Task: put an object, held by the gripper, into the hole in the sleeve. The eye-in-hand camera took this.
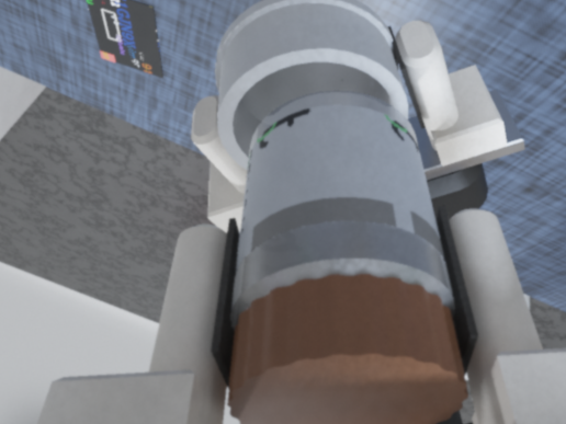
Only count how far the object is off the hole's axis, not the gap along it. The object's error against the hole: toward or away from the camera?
Toward
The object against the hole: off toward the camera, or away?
toward the camera
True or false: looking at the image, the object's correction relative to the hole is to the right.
False
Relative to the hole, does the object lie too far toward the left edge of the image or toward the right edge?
It lies too far toward the right edge.
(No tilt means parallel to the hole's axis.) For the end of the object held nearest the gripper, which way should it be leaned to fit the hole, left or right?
right
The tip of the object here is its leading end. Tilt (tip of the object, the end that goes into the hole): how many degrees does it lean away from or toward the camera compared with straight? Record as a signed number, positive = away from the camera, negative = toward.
3.3°
